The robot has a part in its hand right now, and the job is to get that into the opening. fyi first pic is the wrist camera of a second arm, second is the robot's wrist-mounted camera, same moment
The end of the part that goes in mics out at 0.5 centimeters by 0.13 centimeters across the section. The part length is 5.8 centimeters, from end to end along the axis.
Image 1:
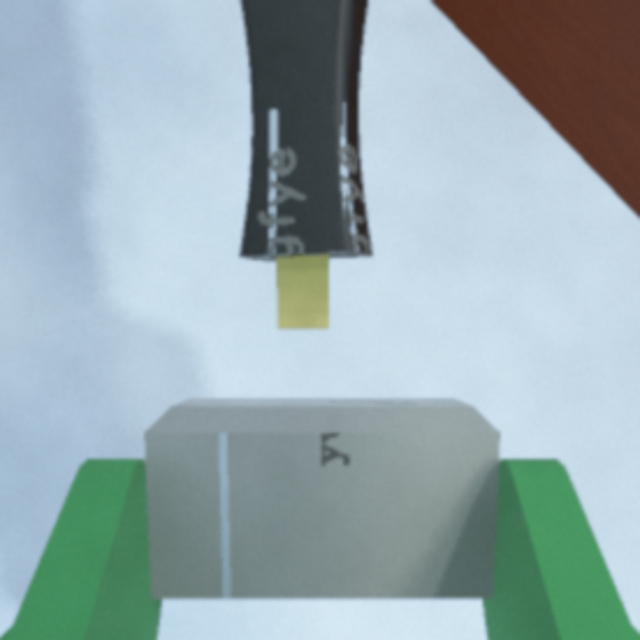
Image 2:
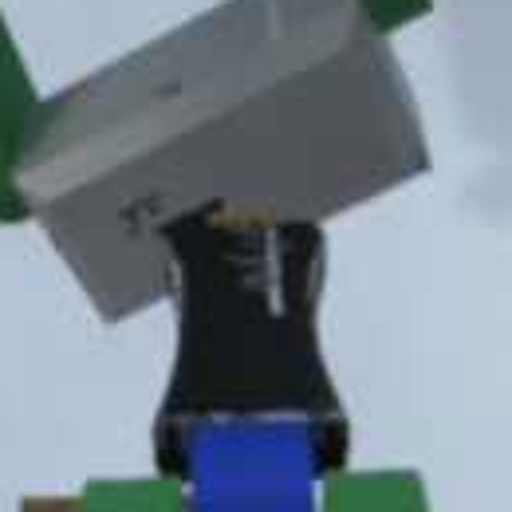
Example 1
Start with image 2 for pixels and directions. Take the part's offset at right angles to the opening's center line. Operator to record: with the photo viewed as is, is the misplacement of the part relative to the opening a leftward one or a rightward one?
Rightward

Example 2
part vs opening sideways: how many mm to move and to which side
3.8 mm, left

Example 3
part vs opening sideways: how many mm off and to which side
3.8 mm, right

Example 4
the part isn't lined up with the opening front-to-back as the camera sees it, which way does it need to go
back, away from the camera

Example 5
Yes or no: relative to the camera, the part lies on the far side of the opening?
No

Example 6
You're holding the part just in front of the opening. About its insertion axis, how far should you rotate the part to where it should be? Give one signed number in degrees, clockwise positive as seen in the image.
-26°
